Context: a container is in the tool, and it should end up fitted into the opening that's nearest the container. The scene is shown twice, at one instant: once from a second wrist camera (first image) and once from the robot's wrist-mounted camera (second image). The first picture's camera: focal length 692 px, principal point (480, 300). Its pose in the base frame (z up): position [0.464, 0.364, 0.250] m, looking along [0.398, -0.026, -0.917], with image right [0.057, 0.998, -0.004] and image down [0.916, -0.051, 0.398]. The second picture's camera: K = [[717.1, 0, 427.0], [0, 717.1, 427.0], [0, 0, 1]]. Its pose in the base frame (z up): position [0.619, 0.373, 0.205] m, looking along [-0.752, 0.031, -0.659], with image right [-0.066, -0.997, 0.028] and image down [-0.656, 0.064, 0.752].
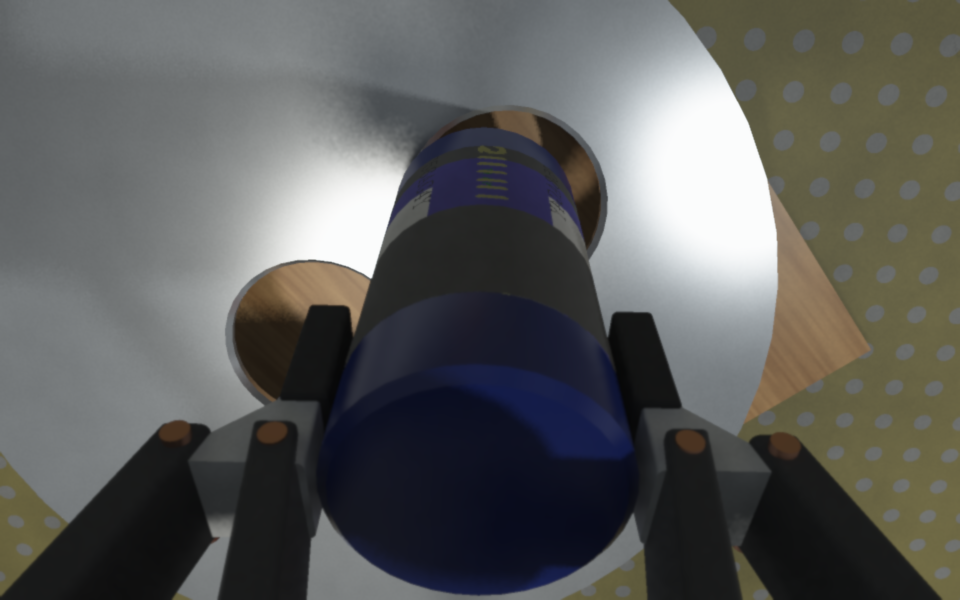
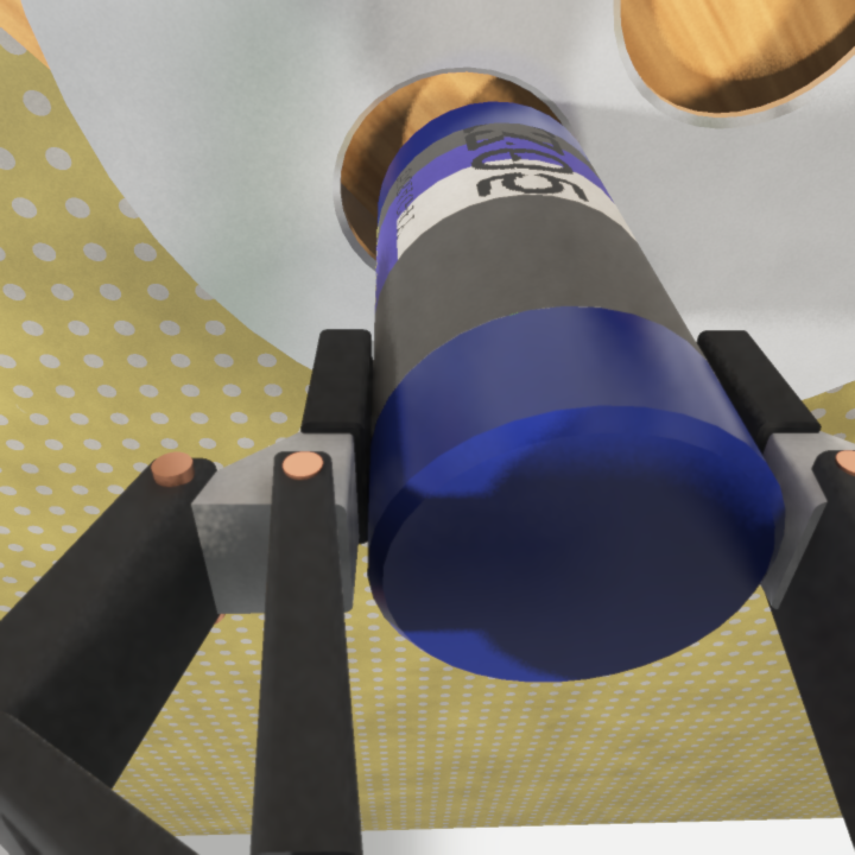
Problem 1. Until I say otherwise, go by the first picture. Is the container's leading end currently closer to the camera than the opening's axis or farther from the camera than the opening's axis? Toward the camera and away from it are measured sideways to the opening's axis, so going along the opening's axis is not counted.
Closer
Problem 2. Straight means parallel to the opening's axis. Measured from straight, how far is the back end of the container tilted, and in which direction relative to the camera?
8°, away from the camera
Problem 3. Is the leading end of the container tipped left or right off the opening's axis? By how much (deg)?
Right, 1°
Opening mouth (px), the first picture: (505, 209)
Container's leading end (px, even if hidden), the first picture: (484, 212)
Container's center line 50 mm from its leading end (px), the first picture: (482, 302)
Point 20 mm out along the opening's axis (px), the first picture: (507, 229)
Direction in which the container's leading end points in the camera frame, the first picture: [0.02, -0.53, 0.85]
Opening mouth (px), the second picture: (458, 197)
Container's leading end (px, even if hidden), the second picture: (486, 213)
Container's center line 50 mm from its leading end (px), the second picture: (513, 323)
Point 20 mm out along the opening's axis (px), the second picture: (463, 244)
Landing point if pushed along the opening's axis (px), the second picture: (484, 199)
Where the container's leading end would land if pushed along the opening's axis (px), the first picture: (484, 206)
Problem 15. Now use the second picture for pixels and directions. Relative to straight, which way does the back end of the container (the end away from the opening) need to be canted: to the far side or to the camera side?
Far side
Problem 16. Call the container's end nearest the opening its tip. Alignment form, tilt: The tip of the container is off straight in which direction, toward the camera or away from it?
The tip is off straight by 8° away from the camera.
